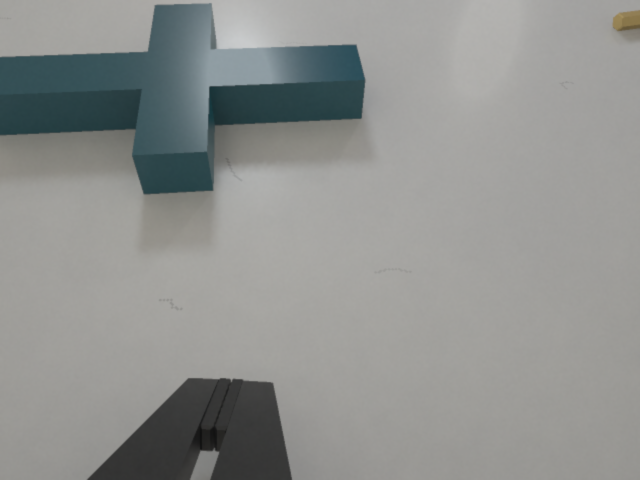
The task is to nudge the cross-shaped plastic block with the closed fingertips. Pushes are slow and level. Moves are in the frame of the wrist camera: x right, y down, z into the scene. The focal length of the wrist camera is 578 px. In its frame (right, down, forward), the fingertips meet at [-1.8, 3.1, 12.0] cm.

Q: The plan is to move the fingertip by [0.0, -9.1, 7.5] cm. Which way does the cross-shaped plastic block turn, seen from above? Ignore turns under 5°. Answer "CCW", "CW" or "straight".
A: CCW
